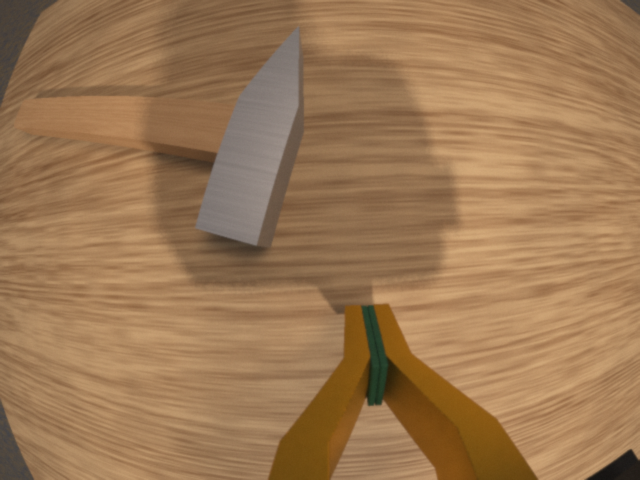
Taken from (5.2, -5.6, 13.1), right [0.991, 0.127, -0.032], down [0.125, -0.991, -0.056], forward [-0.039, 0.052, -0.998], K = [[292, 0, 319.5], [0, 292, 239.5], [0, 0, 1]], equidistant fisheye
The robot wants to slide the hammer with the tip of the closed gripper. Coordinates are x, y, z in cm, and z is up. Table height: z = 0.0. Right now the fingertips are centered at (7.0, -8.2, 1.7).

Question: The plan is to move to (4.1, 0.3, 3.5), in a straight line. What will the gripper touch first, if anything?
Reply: Nothing

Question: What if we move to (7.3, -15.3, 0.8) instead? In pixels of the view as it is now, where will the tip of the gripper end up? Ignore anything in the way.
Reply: (344, 454)

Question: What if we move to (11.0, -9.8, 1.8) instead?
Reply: (448, 367)
